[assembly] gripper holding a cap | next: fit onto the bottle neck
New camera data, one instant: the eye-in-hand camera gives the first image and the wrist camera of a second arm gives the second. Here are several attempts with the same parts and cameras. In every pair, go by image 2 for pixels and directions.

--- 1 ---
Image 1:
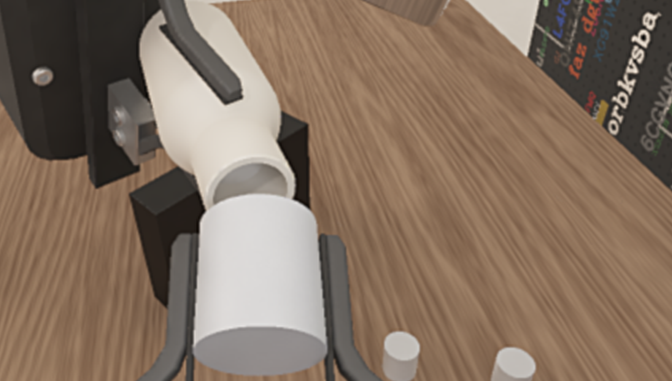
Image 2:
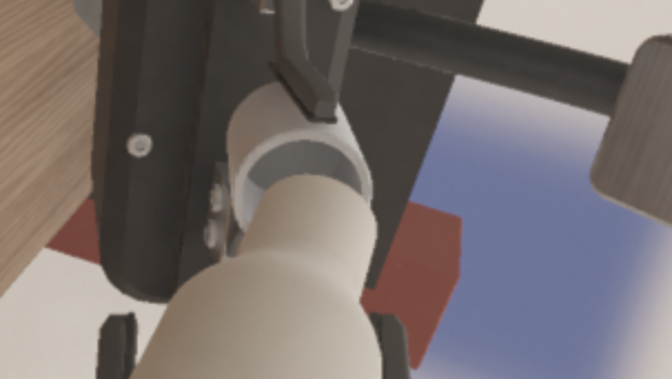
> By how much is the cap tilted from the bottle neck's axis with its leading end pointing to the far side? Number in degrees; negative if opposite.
-16
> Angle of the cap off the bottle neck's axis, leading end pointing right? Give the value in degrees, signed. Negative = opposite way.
15
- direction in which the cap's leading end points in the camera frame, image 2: [0.03, 0.48, -0.88]
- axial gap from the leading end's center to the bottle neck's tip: 5.0 mm

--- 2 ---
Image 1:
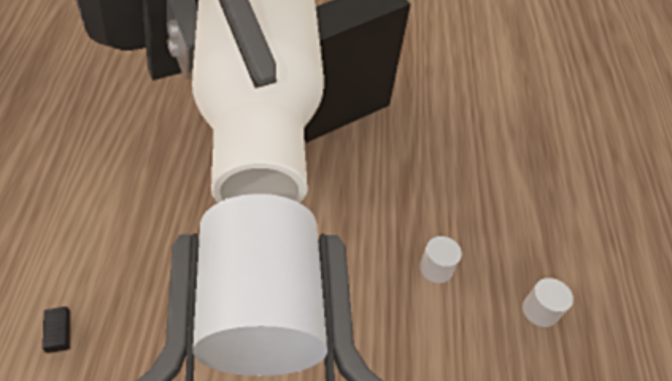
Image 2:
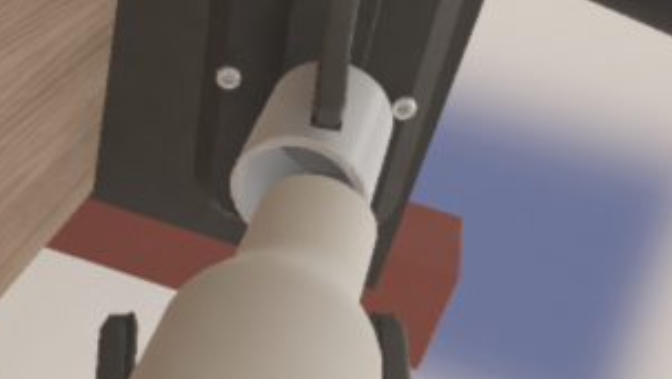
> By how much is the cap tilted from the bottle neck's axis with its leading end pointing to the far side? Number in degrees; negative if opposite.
0
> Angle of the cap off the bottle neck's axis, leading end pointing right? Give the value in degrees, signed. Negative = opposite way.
0
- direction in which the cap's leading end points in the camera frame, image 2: [-0.29, 0.62, -0.73]
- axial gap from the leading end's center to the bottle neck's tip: 4.7 mm

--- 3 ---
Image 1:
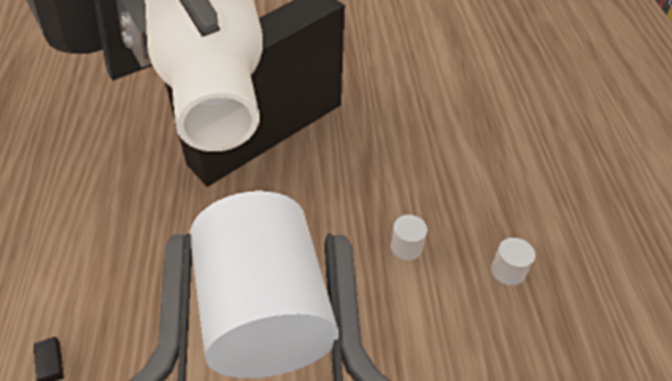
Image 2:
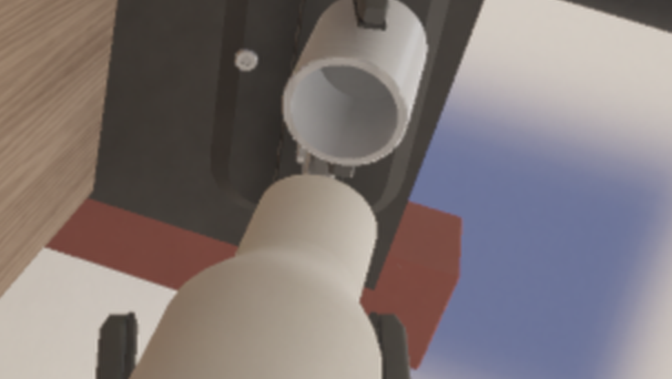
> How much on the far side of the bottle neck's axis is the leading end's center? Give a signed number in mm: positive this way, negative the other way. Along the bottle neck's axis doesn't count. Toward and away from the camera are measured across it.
-2.2
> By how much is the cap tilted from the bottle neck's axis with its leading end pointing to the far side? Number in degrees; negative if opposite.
1
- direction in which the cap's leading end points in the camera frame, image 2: [-0.29, 0.64, -0.71]
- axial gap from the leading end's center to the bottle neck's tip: 25.2 mm

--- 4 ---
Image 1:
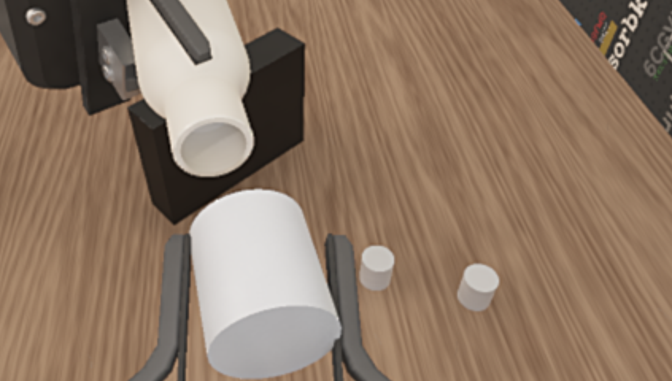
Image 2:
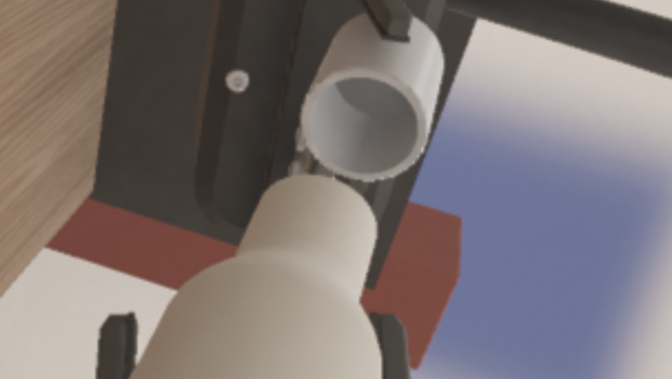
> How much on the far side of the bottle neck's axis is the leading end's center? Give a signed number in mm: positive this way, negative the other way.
-1.9
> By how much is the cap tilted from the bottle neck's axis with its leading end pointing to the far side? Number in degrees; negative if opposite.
-1
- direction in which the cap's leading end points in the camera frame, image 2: [-0.29, 0.60, -0.74]
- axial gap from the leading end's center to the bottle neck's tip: 23.8 mm

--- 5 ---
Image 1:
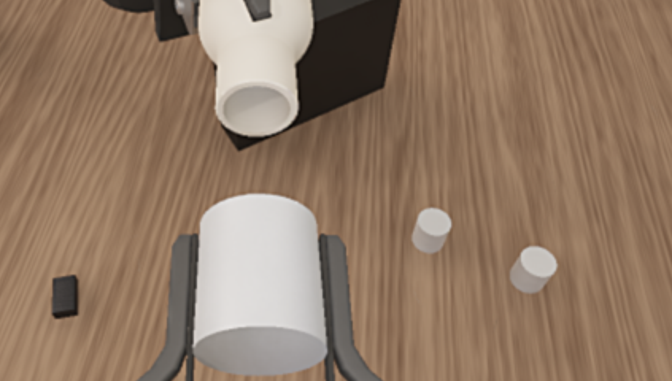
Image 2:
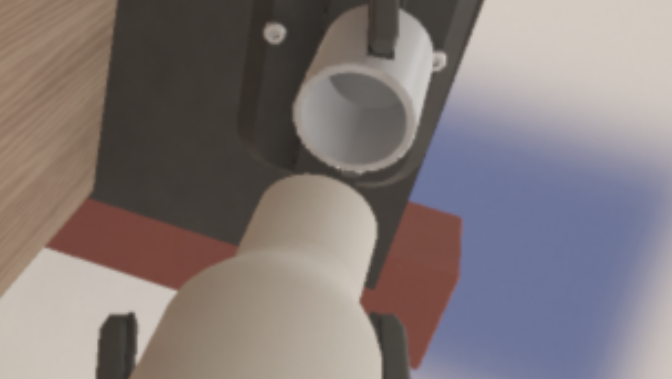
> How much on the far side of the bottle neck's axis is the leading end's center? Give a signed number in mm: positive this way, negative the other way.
0.0
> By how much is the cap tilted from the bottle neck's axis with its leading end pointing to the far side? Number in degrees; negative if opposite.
0
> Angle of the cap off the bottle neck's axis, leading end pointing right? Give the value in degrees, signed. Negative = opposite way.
0
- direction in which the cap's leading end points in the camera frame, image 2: [-0.29, 0.62, -0.73]
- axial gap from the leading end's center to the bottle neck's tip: 27.8 mm

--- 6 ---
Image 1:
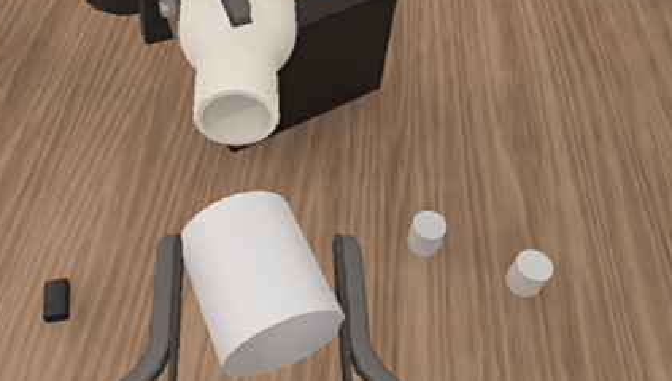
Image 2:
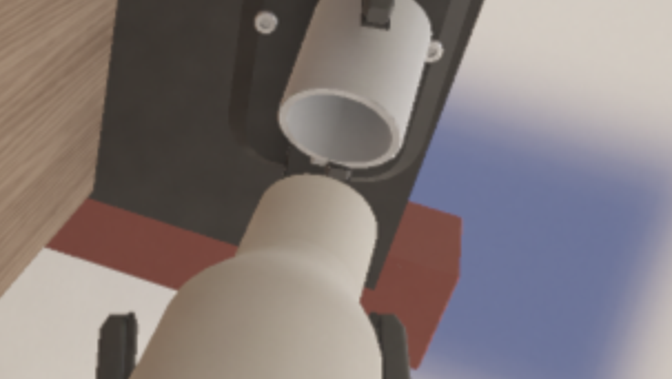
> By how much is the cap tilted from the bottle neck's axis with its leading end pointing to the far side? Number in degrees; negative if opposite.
21
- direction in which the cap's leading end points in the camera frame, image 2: [-0.31, 0.84, -0.44]
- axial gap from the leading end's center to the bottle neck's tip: 23.9 mm
